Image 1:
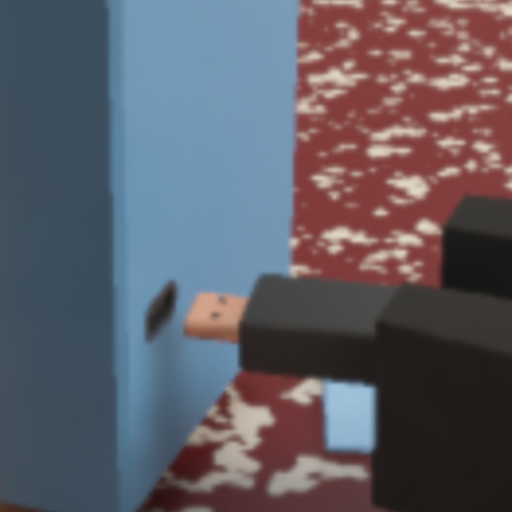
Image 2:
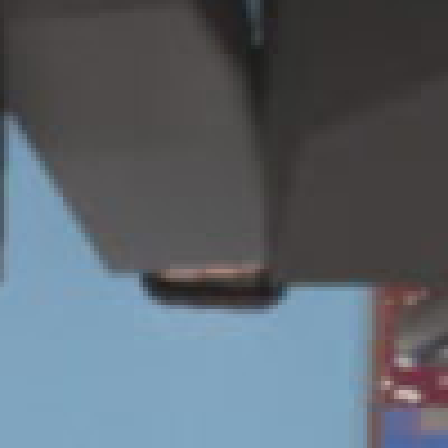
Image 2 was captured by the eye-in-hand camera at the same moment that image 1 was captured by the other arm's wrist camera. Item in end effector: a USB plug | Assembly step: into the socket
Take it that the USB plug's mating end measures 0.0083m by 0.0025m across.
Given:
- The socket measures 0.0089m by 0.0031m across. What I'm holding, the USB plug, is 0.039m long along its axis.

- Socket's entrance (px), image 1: (160, 311)
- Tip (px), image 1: (191, 314)
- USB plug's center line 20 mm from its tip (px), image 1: (361, 333)
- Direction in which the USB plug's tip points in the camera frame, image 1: [-0.94, -0.10, 0.33]
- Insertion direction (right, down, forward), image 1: [-0.90, -0.14, 0.41]
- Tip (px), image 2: (210, 257)
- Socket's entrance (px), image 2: (214, 274)
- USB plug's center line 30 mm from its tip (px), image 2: (131, 60)
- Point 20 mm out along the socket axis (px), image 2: (204, 166)
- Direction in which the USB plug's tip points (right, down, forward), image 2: [0.18, 0.33, 0.93]
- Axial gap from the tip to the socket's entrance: 3.8 mm
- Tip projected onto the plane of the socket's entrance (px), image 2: (212, 275)
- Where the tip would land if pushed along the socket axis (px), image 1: (161, 309)
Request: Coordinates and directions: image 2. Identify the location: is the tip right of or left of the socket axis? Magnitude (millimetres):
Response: Left, 0.2 mm
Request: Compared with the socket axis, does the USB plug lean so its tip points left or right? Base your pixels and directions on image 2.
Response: Right
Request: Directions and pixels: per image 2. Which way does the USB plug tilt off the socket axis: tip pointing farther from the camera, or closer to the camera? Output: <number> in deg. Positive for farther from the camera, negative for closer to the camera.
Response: -0.7
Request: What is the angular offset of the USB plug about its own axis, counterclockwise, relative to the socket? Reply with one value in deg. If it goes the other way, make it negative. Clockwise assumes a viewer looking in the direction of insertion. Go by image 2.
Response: 5.0
